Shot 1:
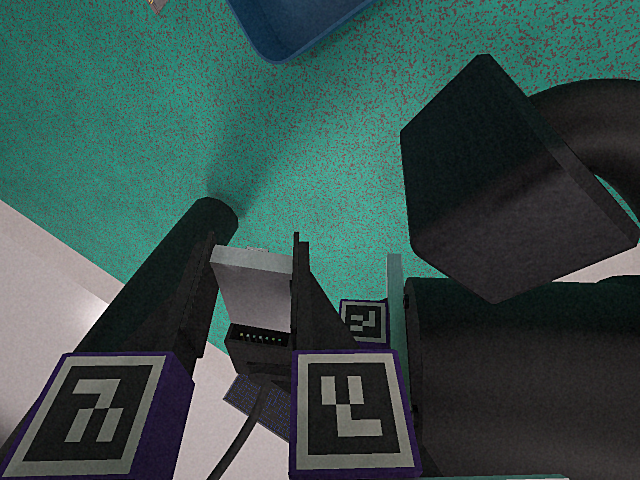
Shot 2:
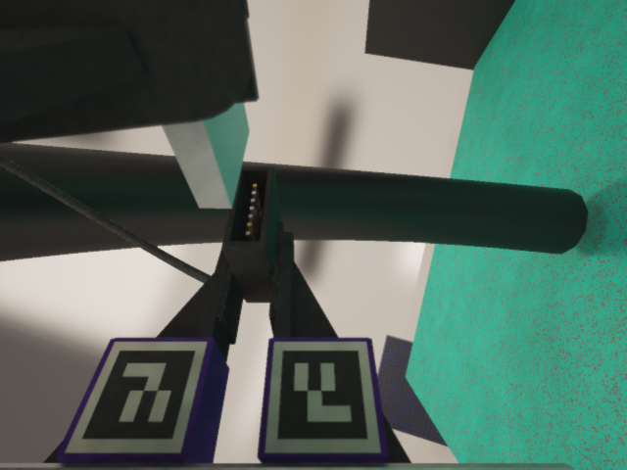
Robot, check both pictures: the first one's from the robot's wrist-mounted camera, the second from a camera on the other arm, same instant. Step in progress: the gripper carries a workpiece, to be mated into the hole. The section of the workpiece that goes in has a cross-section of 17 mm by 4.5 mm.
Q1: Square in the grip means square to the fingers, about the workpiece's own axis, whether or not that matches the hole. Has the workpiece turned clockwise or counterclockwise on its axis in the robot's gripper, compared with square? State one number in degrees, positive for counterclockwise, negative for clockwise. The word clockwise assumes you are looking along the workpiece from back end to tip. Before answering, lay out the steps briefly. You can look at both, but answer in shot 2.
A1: Across its tip, its midline runs from (212, 166) to (242, 167)
Square in the fingers, that would run from (212, 168) to (242, 165)
So it's rolled about 11° clockwise
Final answer: -11
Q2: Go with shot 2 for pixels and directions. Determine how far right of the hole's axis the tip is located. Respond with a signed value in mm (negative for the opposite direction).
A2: -2.2
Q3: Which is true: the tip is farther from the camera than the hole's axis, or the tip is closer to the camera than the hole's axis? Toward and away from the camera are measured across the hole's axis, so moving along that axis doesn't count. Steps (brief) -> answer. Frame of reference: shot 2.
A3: Shot 2: tip at (227, 167), hole at (250, 202)
Shot 1: tip at (263, 321), hole at (260, 334)
Let g be the gap along the axis, d the offset away from shot 2's camera, and s the offset to the right in shot 2
s ≈ -2.2 mm
In shot 2 it looks 6.0 mm out along the axis: 0.68 g + 0.74 d + 0.02 s = 6.0
In shot 1 it looks 1.8 mm across the axis (right is positive): -0.99 d + 0.13 s = 1.8
Solving: g = 11.2 mm, d = -2.1 mm
Final answer: closer
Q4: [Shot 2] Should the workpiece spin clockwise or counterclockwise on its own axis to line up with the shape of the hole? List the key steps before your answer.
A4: Across its tip, its midline runs from (212, 166) to (242, 167)
Matched to the hole, that would run from (212, 167) to (242, 167)
So it's rolled about 2° clockwise
Final answer: counterclockwise
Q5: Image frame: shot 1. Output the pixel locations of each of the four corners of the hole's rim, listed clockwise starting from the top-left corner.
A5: (234, 323), (290, 331), (287, 347), (228, 338)
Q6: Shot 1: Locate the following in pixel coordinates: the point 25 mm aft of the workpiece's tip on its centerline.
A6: (252, 261)
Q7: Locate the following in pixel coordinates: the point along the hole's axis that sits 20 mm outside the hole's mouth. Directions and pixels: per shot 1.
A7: (251, 297)
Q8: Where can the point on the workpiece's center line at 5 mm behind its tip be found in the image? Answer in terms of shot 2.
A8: (219, 140)
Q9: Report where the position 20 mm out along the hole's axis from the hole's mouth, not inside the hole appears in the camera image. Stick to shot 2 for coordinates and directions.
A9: (226, 103)
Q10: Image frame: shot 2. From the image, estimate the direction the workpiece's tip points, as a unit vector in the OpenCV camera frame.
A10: [0.00, 0.56, 0.83]
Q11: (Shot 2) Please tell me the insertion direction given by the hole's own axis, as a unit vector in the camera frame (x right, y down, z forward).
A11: [0.00, 0.56, 0.83]
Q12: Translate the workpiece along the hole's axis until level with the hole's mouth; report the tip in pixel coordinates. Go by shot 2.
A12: (241, 213)
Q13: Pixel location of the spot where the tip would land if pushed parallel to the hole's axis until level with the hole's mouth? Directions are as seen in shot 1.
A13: (267, 340)
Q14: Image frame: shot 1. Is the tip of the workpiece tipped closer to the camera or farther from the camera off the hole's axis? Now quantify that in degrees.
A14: 0 deg
